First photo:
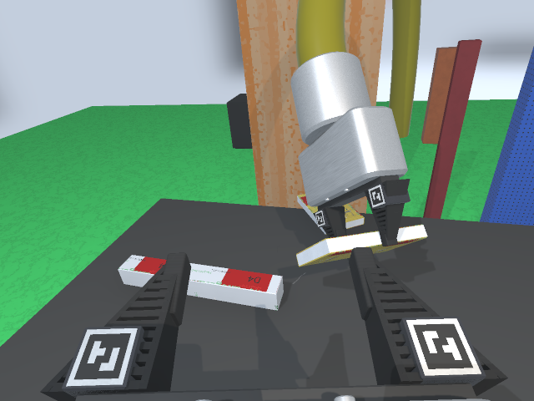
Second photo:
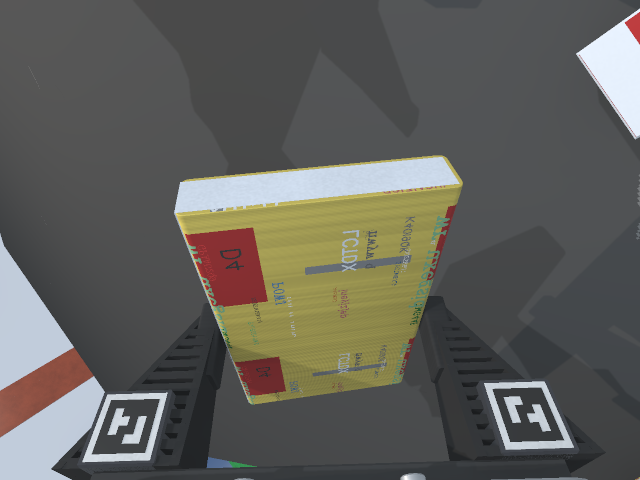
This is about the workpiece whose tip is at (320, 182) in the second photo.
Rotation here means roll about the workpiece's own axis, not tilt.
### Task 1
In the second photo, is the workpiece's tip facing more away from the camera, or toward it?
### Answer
Toward
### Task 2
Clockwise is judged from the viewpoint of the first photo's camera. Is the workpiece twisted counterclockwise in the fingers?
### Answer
Yes
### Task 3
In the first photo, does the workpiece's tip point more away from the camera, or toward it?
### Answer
Toward
